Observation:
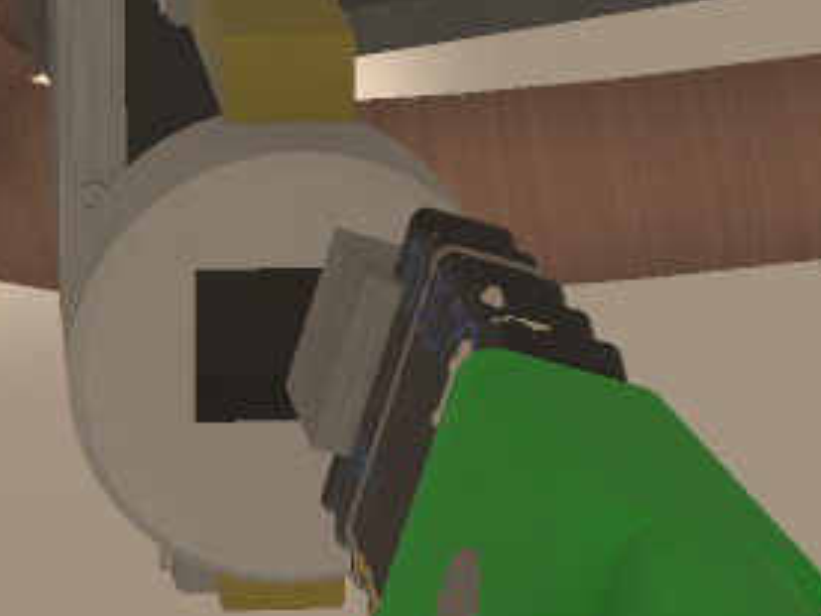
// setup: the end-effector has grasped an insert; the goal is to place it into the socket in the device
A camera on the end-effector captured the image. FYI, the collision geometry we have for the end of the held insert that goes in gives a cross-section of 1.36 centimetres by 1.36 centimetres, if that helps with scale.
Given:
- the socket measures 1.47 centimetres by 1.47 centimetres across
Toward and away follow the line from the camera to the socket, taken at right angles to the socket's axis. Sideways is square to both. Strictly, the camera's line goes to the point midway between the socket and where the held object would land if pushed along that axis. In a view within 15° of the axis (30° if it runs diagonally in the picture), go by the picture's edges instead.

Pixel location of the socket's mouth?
(275, 345)

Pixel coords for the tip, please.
(389, 326)

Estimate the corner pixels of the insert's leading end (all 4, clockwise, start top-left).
(337, 230), (490, 272), (441, 421), (289, 380)

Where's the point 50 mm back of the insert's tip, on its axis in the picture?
(553, 597)

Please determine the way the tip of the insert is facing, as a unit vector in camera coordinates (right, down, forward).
[-0.03, -0.16, 0.99]

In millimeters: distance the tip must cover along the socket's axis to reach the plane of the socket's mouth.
21.4 mm

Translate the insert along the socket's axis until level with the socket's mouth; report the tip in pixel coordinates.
(346, 242)

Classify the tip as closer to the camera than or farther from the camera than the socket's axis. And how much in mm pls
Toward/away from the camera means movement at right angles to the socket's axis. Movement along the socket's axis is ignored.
closer, 6.5 mm

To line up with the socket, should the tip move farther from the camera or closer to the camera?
farther

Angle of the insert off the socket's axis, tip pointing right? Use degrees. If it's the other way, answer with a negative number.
-1

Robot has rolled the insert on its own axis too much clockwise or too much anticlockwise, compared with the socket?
clockwise

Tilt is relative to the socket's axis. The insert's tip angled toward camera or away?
away

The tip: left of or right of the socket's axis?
right

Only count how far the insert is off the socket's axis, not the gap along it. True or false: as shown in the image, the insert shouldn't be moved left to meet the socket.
False
